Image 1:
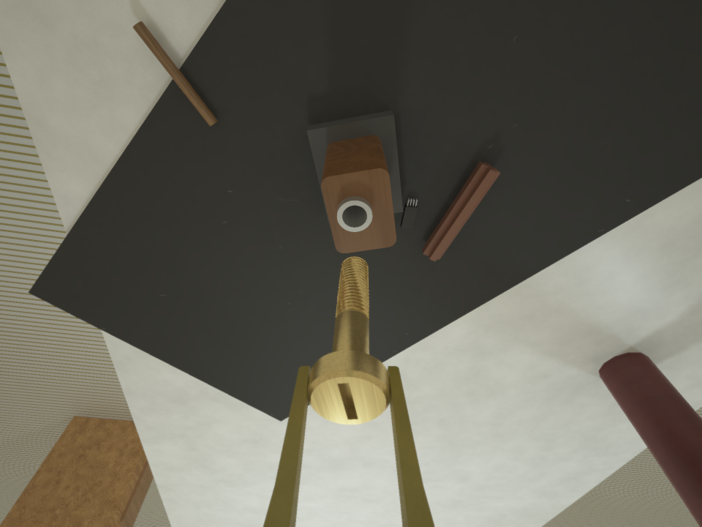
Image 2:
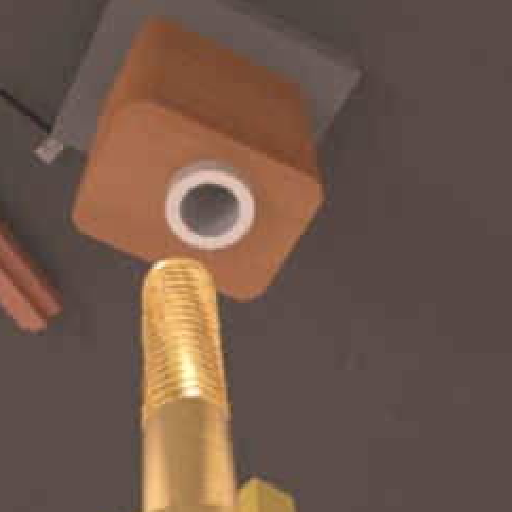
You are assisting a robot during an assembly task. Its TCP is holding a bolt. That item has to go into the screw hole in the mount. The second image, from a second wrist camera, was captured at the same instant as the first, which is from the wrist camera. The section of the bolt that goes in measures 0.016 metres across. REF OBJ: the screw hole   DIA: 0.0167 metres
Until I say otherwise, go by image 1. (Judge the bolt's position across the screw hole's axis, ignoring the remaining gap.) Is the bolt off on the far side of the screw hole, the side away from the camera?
Yes
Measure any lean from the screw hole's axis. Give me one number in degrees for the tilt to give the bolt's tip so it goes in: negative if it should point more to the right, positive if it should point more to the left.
+2°
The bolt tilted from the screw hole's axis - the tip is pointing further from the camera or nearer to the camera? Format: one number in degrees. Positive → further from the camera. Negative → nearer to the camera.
4
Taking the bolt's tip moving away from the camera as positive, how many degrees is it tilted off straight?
4°
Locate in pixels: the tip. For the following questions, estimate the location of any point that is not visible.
(354, 267)
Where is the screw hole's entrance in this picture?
(354, 216)
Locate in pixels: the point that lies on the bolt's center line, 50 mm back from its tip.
(351, 328)
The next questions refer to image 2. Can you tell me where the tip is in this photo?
(178, 285)
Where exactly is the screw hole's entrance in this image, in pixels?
(209, 210)
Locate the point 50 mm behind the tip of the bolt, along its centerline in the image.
(187, 443)
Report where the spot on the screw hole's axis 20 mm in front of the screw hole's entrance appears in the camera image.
(208, 249)
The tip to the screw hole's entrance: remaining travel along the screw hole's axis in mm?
44.9 mm
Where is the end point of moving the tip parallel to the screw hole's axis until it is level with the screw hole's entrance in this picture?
(185, 192)
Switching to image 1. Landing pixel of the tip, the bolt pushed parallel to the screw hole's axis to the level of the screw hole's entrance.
(353, 227)
